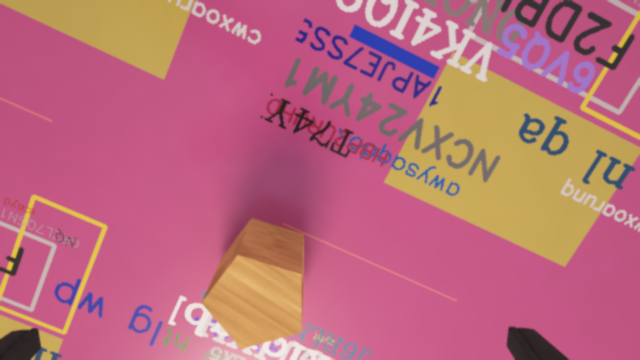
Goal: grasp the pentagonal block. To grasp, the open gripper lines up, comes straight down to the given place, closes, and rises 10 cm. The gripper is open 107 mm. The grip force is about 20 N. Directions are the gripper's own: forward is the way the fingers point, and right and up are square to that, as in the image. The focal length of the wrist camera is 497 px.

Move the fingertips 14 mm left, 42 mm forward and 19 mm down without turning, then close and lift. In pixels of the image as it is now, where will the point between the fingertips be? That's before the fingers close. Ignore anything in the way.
(242, 314)

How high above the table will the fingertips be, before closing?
46 mm

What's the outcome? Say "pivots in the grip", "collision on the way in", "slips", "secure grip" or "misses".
misses

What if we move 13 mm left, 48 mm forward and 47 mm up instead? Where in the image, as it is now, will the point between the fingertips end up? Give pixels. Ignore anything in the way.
(240, 104)

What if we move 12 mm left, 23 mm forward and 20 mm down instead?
(241, 352)

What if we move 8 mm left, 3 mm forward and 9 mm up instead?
(237, 295)

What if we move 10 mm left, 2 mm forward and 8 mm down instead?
(232, 358)

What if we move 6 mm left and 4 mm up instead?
(248, 320)

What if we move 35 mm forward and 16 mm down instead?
(285, 318)
